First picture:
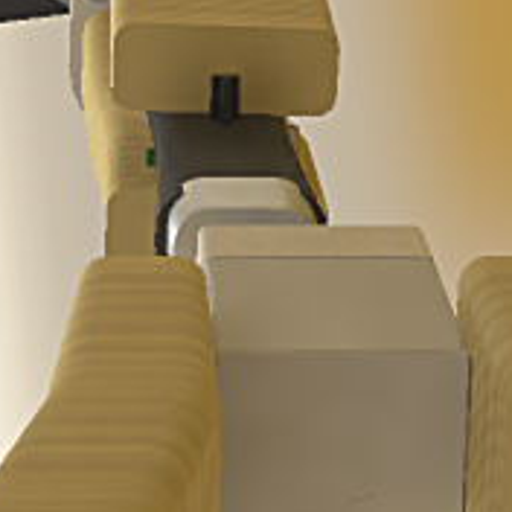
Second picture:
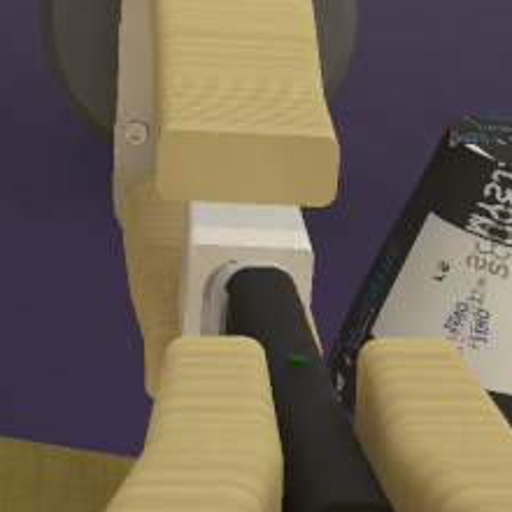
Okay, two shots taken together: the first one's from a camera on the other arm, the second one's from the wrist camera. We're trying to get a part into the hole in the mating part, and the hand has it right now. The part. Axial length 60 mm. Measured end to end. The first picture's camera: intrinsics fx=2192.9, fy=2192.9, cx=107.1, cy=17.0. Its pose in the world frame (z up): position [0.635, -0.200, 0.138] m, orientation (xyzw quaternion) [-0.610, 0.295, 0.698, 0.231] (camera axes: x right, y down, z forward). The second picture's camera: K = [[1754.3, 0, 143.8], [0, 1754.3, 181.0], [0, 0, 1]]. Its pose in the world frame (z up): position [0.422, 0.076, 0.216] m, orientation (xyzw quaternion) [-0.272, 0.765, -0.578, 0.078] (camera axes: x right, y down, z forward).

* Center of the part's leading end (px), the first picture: (245,257)
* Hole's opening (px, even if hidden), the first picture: (308,309)
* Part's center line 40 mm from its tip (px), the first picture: (219,135)
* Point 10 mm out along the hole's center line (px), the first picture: (298,262)
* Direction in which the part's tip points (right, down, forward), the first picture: [0.00, 0.20, -0.98]
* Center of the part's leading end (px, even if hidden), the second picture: (250,312)
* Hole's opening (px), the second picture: (247,319)
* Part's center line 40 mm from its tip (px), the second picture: (308,474)
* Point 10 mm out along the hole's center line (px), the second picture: (253,351)
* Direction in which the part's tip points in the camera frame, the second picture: [-0.07, -0.28, 0.96]
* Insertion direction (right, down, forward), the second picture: [0.00, -0.28, 0.96]
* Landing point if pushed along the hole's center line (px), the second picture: (245,283)
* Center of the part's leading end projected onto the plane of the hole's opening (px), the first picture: (252,303)
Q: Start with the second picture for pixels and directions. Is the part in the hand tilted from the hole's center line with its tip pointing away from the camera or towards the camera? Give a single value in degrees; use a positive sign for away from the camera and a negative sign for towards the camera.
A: -1
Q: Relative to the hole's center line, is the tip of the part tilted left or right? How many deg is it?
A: Left, 4°
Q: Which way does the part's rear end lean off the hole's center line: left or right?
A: Right
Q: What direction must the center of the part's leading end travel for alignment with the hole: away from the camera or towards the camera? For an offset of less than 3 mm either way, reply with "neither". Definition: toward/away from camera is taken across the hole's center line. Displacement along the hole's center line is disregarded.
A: Away
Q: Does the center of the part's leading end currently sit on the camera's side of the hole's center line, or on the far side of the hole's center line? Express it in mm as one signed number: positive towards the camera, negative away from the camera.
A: 4
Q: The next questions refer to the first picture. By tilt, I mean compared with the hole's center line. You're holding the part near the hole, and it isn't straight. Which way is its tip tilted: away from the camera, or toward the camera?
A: toward
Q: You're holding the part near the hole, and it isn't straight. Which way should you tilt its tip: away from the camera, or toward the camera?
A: away
